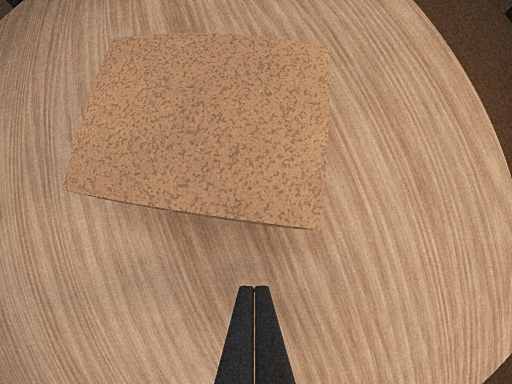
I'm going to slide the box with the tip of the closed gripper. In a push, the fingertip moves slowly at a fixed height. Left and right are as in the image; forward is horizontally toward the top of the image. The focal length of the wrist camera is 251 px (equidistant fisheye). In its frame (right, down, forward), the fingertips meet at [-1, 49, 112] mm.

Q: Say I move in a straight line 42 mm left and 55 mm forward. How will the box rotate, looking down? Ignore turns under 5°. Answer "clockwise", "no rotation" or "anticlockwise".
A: clockwise

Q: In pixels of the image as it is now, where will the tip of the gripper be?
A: [169, 181]

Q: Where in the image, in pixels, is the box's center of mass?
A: [202, 130]

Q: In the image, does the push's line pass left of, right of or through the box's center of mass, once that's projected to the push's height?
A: Left of it

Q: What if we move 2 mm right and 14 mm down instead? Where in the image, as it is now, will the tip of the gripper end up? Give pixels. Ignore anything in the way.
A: [257, 288]

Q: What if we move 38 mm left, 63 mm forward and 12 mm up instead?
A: [170, 159]
